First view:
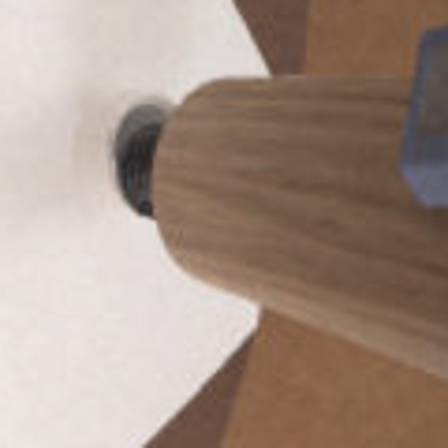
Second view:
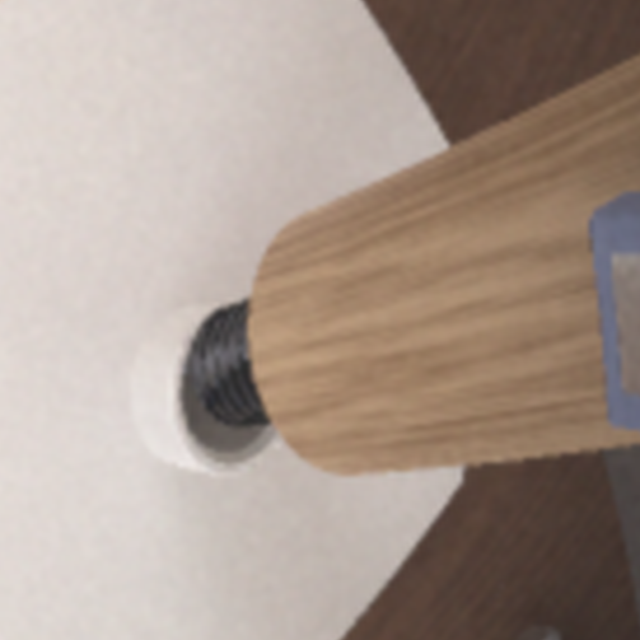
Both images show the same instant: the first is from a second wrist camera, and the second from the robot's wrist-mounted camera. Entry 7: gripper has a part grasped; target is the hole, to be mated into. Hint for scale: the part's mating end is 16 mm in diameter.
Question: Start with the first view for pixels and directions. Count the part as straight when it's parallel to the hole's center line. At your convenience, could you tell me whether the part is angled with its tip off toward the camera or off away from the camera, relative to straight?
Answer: Away

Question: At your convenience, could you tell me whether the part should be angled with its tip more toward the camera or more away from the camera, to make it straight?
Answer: Toward

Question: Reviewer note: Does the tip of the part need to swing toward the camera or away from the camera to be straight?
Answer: The tip needs to swing 7° toward the camera.

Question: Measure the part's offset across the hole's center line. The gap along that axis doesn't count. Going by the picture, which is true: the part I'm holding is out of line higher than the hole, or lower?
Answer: lower

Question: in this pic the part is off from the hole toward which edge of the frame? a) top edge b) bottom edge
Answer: b

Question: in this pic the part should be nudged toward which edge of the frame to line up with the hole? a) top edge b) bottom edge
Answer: a

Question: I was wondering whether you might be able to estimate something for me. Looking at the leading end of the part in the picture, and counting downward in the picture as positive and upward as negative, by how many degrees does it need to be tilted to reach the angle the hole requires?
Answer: +5°

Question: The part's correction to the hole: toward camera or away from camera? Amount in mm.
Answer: Away from camera, 1.6 mm.

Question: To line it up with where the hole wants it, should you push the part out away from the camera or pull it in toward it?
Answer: Push out
